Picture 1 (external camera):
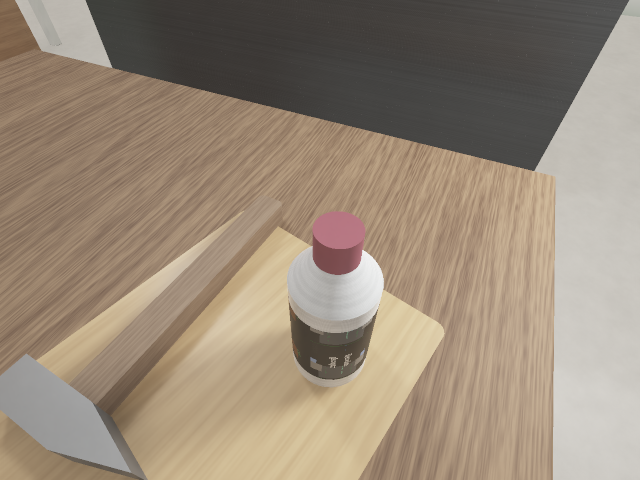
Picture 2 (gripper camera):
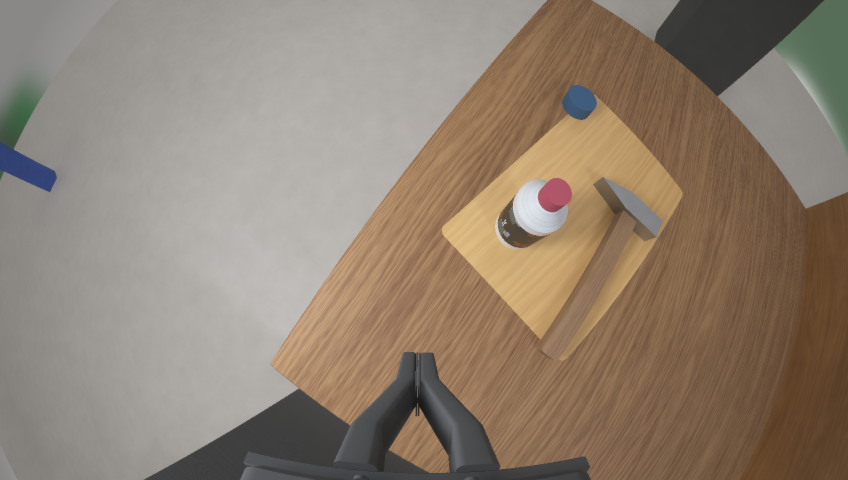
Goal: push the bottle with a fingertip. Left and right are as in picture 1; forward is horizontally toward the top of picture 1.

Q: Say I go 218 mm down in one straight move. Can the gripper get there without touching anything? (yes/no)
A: yes
